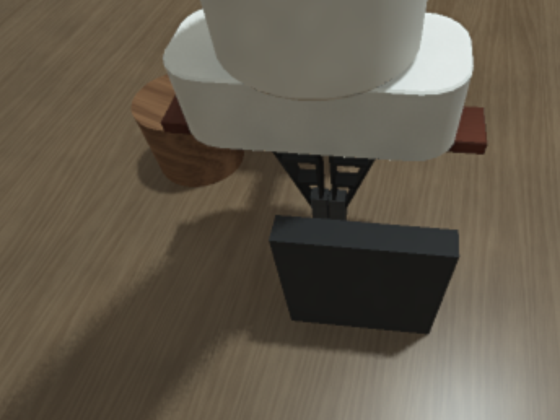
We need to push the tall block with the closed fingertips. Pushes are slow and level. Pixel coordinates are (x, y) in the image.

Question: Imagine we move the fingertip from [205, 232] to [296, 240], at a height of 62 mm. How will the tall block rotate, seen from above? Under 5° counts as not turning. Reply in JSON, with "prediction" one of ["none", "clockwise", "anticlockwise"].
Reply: {"prediction": "none"}
